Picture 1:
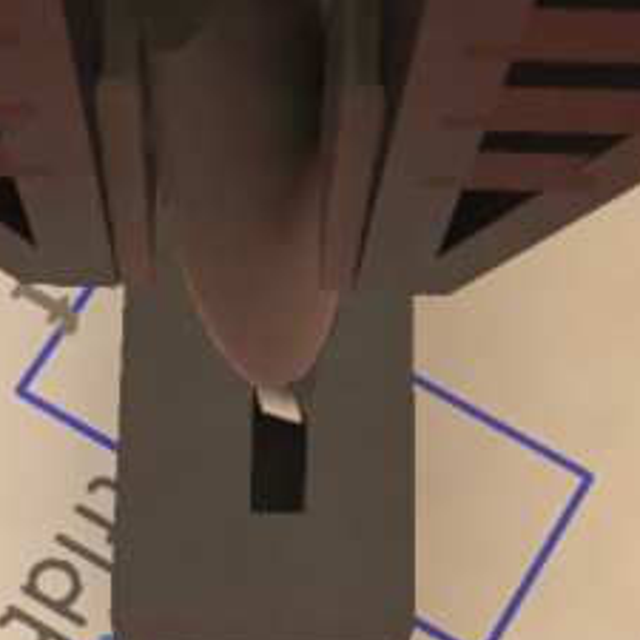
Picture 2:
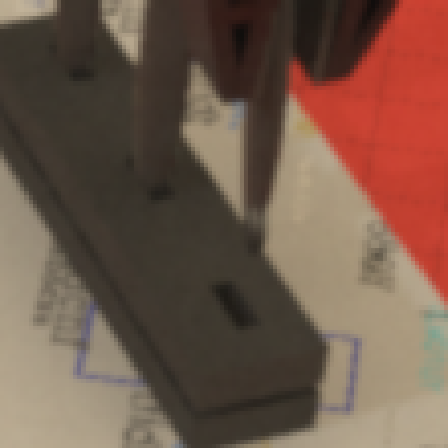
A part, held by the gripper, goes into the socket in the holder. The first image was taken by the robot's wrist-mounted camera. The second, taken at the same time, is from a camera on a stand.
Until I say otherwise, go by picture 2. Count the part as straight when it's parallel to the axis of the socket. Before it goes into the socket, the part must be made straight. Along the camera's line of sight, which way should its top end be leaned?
Away from the camera

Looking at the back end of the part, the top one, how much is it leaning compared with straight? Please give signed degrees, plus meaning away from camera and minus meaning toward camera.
-10°

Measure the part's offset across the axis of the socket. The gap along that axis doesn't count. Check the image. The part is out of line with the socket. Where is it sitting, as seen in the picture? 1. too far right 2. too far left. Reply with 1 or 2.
1

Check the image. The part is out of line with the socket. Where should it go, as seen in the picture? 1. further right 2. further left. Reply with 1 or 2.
2

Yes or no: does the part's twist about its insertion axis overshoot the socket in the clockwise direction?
Yes

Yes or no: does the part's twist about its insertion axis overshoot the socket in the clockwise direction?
Yes

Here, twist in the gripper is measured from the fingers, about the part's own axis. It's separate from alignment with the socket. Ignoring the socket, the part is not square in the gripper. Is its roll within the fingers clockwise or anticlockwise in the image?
Clockwise

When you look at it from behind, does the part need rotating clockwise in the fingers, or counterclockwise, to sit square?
counterclockwise

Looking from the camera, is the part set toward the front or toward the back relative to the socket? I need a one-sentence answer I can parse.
It is set toward the back.

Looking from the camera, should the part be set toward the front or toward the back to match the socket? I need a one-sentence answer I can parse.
It should be set toward the front.

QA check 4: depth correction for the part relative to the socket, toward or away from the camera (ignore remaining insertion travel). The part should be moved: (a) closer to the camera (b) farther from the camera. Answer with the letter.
a

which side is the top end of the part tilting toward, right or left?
left
